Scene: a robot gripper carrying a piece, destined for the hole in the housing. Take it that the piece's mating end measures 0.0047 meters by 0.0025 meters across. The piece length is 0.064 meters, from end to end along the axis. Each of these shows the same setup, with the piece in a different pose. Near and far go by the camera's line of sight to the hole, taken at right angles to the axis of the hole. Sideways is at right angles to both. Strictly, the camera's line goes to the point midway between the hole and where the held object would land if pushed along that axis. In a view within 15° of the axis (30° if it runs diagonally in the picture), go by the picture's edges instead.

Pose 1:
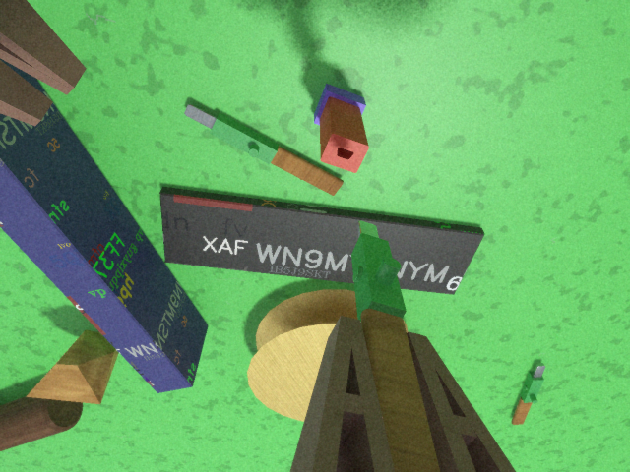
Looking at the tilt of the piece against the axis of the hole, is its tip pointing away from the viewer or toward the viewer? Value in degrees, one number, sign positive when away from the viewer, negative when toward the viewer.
9

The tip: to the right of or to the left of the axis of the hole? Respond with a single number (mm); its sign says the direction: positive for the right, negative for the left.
2.8

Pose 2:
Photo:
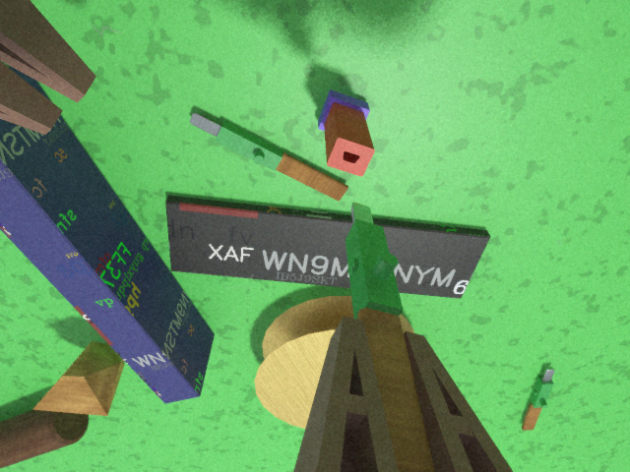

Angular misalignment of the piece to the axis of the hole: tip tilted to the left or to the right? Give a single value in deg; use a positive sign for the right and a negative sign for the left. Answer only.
0

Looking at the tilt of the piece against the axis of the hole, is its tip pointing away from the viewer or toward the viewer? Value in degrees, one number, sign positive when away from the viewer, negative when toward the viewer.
0

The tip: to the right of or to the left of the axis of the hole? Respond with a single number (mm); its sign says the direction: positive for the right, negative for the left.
0.0

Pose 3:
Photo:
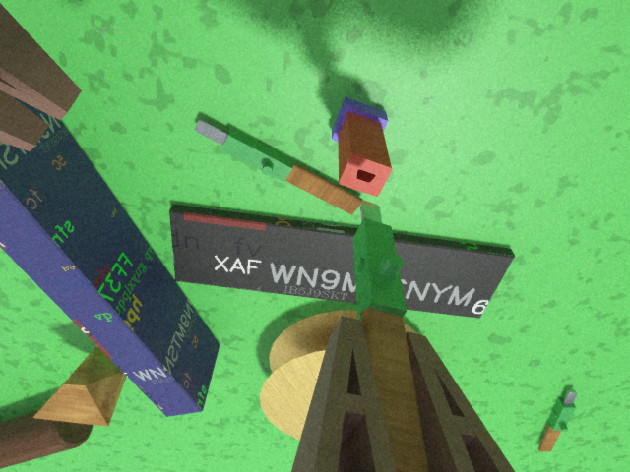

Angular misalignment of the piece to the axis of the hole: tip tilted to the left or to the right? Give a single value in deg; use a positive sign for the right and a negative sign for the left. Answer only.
0

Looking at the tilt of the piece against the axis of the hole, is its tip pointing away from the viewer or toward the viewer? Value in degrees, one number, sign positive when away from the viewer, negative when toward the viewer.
0

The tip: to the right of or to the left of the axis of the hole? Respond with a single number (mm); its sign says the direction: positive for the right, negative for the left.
0.0

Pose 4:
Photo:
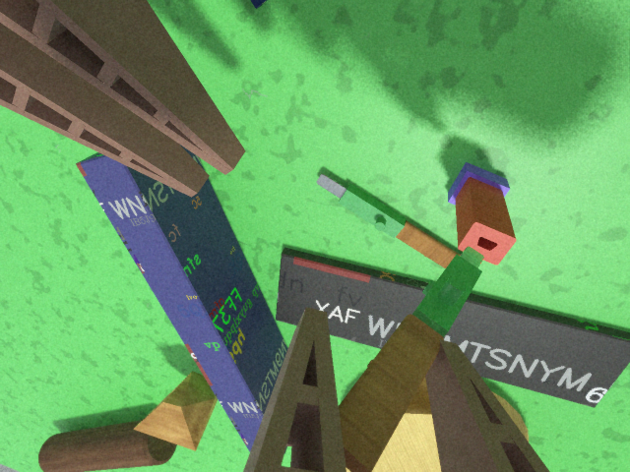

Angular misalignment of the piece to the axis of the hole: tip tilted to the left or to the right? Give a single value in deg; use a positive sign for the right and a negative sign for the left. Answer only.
16

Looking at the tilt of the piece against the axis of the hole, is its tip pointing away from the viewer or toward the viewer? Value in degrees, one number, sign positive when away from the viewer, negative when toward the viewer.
12

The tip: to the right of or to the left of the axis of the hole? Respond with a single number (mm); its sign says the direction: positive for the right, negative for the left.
-3.2

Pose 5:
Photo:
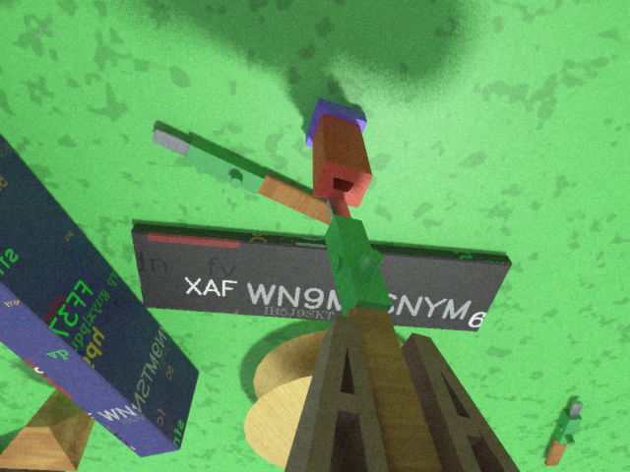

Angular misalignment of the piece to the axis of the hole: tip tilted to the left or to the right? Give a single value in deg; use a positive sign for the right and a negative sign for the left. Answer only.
-6

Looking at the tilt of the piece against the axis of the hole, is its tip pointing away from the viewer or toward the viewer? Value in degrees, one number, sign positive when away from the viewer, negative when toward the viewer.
-3

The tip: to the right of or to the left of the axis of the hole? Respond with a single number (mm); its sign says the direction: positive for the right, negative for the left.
-2.2

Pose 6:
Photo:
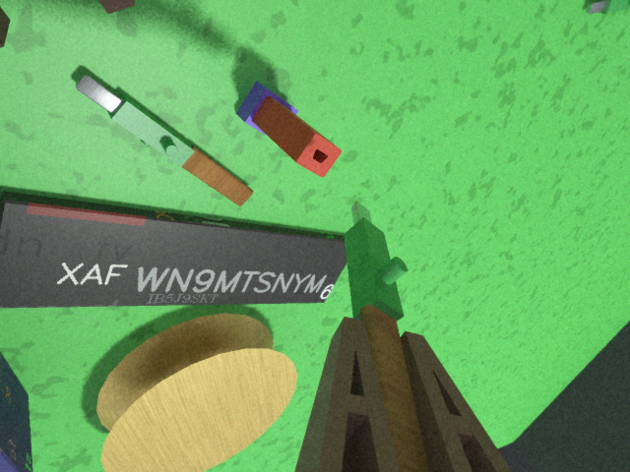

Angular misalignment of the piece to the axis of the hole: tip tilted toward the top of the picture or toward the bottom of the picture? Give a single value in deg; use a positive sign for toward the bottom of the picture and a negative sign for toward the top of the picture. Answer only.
-19

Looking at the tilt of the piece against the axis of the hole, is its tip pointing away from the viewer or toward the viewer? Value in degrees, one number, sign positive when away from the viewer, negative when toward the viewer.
23

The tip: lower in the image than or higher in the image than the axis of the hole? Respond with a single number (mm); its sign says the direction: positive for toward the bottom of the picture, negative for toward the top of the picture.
3.1

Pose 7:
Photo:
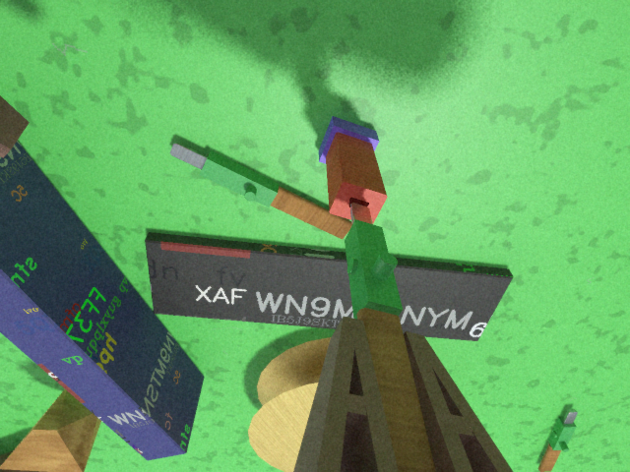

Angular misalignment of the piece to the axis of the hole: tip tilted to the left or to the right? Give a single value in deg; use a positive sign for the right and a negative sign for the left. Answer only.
0

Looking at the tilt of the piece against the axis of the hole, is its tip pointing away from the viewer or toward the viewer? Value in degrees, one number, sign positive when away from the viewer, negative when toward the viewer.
0

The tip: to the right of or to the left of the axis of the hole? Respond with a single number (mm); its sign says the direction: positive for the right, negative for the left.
-0.1
